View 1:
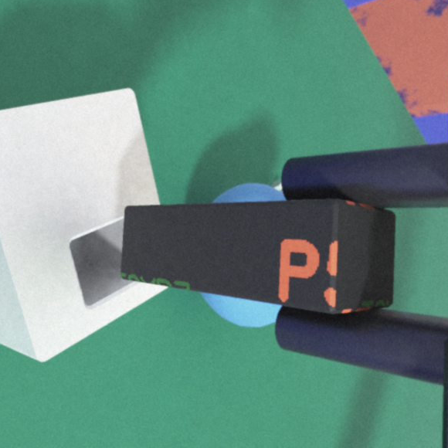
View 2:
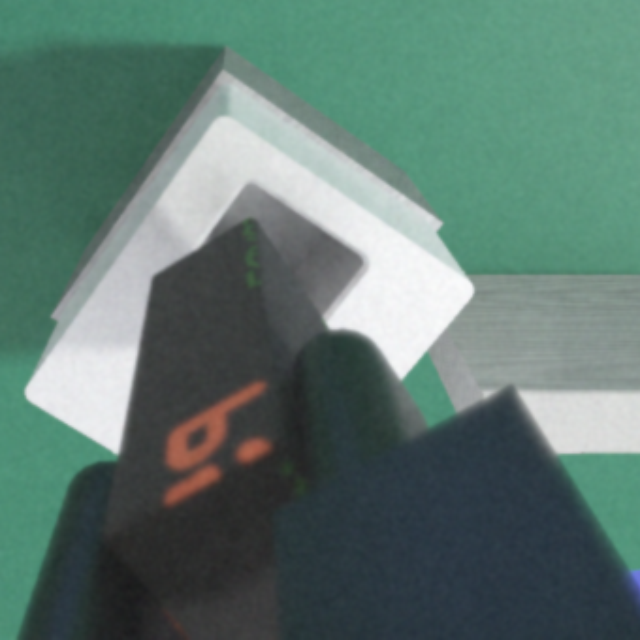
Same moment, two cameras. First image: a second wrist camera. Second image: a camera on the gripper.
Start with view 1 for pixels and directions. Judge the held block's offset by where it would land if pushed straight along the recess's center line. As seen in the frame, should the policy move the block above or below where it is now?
Below
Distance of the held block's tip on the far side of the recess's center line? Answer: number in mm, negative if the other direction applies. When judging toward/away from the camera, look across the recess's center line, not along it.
2.7
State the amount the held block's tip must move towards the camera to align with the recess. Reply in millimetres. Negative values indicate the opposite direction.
2.7
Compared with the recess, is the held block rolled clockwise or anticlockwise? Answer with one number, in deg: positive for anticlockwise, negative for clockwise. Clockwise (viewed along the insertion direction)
-22.3
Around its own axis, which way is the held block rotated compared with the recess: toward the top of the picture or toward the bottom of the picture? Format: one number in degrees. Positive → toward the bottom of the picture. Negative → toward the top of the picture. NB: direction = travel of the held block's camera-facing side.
-22.3
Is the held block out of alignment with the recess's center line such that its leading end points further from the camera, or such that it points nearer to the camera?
Further
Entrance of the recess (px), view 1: (113, 258)
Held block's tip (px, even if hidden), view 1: (156, 244)
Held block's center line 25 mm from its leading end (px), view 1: (214, 247)
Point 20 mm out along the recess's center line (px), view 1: (152, 263)
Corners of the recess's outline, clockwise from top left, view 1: (69, 241), (136, 213), (150, 273), (88, 308)
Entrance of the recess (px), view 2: (275, 266)
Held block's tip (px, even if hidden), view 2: (243, 306)
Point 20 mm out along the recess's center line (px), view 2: (279, 306)
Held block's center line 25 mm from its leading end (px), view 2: (247, 376)
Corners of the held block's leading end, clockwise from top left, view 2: (153, 277), (251, 218), (330, 334), (235, 389)
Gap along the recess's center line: 18.2 mm
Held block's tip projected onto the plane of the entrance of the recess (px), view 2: (242, 270)
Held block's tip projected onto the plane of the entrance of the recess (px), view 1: (120, 241)
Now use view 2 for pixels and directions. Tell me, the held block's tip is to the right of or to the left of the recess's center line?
Left
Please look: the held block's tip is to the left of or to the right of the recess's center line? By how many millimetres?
6.7 mm left
